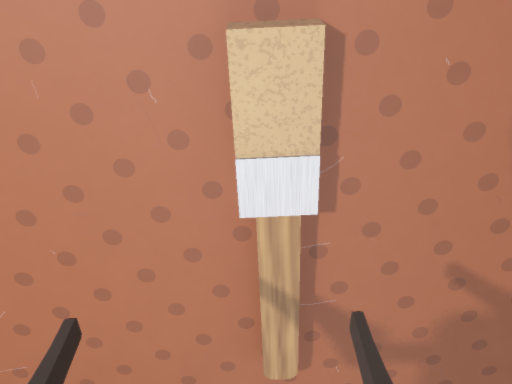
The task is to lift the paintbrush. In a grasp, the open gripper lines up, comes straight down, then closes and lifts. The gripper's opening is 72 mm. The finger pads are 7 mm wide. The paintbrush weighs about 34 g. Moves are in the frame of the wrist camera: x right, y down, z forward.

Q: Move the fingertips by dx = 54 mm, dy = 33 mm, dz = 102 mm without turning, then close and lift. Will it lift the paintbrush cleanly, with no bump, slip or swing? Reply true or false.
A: false

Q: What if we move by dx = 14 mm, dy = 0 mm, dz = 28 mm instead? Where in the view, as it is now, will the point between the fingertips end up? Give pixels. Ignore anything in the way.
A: (266, 296)

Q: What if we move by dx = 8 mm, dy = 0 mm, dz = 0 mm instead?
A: (245, 322)

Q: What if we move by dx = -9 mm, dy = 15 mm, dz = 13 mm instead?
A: (188, 359)

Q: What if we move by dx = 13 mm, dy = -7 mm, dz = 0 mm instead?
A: (266, 296)

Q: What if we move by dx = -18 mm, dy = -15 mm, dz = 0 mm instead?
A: (147, 264)

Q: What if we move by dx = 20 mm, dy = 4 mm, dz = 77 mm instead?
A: (277, 279)
